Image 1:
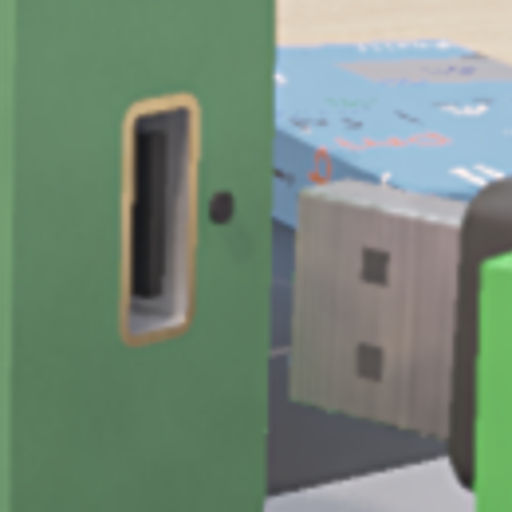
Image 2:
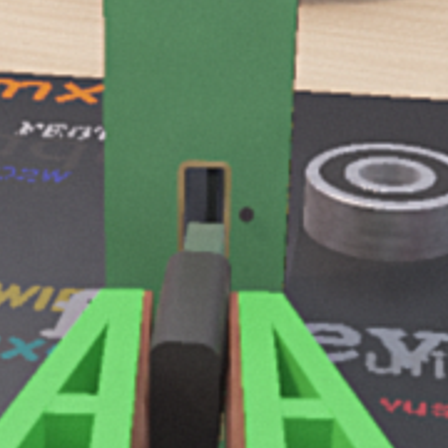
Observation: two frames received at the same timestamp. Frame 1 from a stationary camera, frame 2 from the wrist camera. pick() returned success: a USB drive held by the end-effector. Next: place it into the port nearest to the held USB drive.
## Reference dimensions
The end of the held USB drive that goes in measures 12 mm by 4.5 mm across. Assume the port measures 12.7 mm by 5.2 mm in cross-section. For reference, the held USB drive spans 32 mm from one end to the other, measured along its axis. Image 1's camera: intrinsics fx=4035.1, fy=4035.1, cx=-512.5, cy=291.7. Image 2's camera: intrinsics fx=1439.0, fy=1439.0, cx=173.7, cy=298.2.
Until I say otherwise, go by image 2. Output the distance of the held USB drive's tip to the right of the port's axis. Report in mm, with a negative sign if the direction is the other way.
0.6
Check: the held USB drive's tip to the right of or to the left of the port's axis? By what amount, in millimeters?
Right, 0.6 mm
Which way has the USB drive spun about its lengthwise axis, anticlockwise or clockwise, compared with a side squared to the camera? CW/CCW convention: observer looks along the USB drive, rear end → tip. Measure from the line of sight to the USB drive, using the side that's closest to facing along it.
Anticlockwise
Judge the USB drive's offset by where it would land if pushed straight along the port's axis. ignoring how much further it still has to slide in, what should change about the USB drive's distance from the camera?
make it closer
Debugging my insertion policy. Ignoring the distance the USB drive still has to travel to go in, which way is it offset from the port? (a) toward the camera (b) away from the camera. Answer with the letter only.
b
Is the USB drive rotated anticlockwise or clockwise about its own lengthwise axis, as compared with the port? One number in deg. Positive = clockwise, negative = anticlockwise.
0
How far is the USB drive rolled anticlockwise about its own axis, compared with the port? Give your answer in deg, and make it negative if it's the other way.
0
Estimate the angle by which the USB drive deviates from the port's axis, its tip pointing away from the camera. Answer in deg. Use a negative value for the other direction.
-1
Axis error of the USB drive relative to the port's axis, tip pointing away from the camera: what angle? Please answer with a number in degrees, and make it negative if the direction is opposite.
-1
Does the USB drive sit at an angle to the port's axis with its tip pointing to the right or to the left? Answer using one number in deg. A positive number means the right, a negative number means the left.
3
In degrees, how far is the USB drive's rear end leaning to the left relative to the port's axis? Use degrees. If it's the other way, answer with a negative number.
3
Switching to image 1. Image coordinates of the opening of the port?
(159, 220)
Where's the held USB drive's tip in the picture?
(317, 289)
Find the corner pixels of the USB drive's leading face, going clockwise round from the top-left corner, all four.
(295, 188), (349, 177), (338, 388), (285, 401)
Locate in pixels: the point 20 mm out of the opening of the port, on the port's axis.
(455, 271)
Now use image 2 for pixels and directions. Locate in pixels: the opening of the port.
(204, 212)
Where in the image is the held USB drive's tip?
(206, 267)
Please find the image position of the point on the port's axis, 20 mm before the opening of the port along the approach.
(200, 283)
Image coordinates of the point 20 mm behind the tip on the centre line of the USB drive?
(192, 351)
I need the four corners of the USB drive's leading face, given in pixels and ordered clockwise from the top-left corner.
(188, 221), (225, 223), (223, 311), (186, 309)
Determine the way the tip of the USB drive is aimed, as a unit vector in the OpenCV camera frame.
[0.09, -0.48, 0.87]
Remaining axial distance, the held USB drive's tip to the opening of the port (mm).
10.7 mm
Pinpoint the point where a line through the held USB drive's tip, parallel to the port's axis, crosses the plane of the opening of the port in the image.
(207, 230)
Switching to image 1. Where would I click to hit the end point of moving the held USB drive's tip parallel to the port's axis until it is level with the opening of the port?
(164, 262)
